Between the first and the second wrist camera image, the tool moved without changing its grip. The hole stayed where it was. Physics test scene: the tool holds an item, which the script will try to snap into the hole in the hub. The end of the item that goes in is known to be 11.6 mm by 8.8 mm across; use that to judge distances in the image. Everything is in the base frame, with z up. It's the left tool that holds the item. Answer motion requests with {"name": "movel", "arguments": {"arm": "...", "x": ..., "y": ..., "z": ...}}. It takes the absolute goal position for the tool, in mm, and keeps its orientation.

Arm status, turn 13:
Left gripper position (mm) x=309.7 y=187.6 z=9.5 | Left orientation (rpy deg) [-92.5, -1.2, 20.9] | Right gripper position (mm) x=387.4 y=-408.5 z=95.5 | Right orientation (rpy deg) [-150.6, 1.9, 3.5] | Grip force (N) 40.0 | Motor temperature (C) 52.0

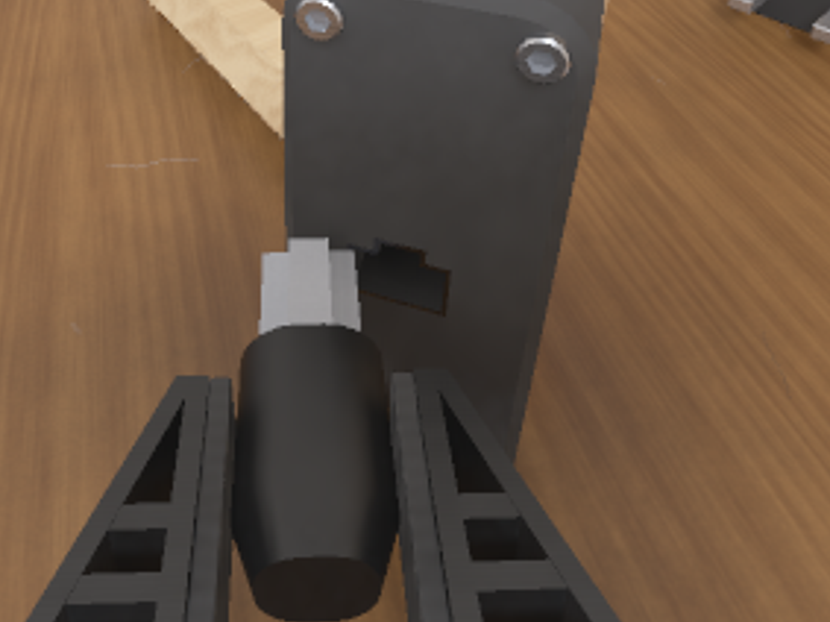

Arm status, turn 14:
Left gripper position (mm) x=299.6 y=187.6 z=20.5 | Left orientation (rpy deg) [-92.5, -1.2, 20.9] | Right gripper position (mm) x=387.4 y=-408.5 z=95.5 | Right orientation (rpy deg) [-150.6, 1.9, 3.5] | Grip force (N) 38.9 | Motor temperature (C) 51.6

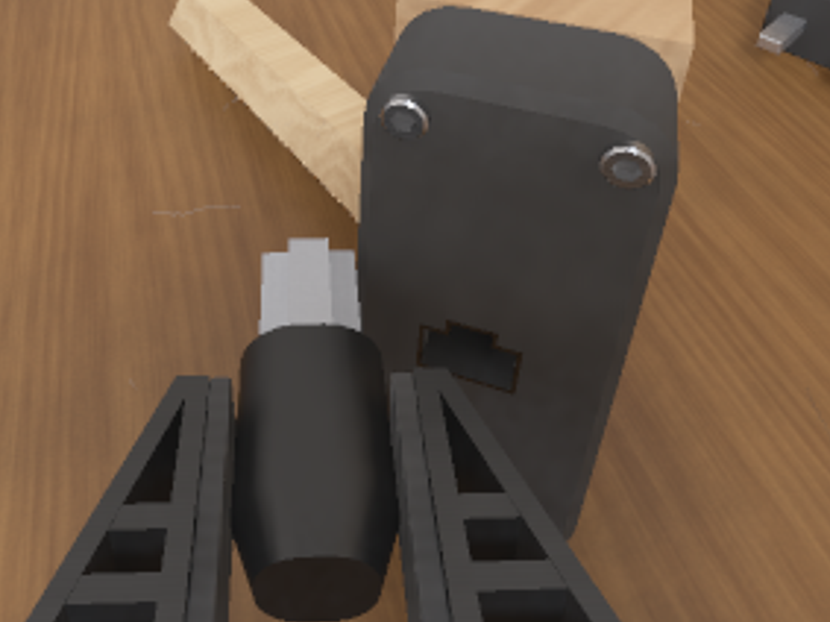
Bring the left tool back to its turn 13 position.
{"name": "movel", "arguments": {"arm": "left", "x": 309.7, "y": 187.6, "z": 9.5}}
